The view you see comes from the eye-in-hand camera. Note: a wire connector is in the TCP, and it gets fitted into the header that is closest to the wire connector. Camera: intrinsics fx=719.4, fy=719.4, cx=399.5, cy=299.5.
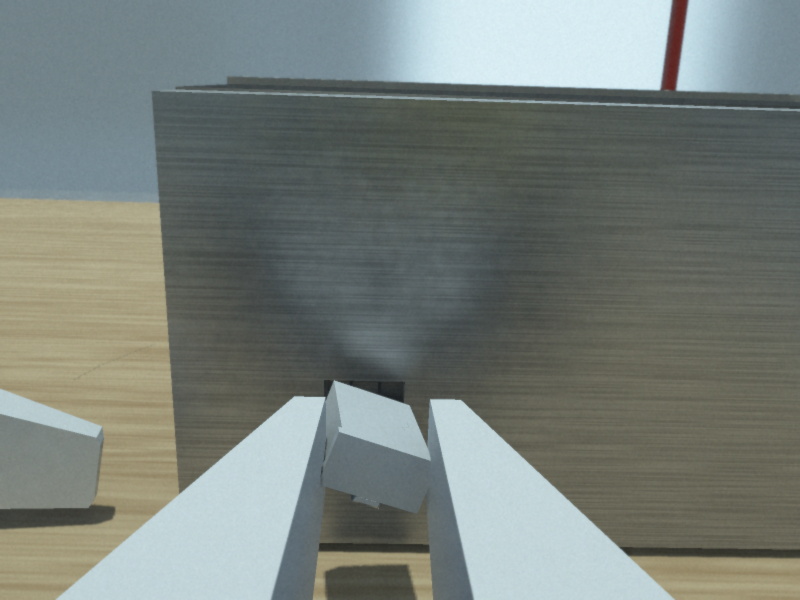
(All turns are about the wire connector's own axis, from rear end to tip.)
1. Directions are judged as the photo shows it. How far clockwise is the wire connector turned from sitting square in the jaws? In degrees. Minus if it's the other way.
20
